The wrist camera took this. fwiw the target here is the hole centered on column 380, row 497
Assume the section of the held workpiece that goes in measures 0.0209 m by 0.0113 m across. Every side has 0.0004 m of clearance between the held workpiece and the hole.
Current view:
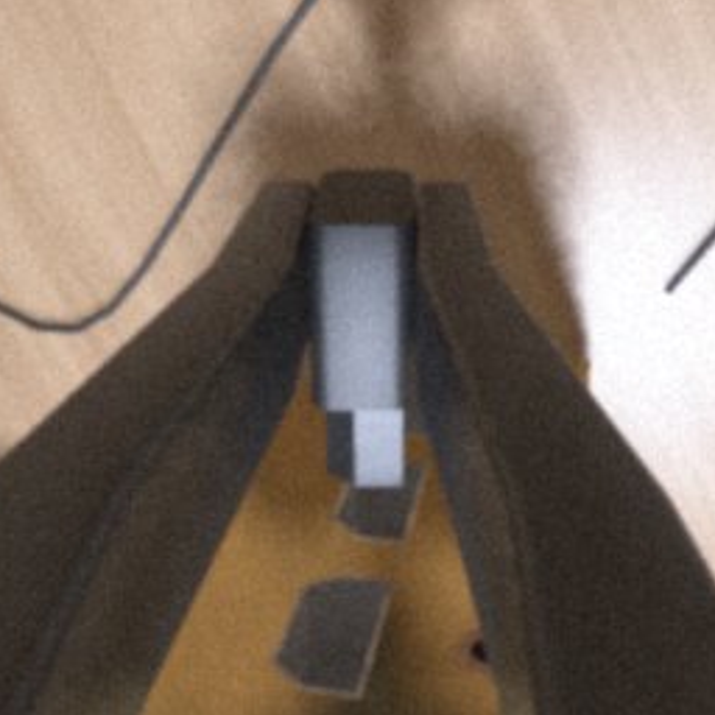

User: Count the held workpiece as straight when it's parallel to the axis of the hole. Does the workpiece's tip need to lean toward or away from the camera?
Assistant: It needs to lean toward the camera.
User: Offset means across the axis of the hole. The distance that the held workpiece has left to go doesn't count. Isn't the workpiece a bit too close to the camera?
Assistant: Yes
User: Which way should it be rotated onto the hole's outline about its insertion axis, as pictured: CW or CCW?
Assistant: CW
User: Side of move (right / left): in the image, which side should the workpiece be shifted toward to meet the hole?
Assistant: Right
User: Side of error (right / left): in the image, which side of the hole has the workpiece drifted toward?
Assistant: Left
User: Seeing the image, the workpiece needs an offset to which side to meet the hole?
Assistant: The right
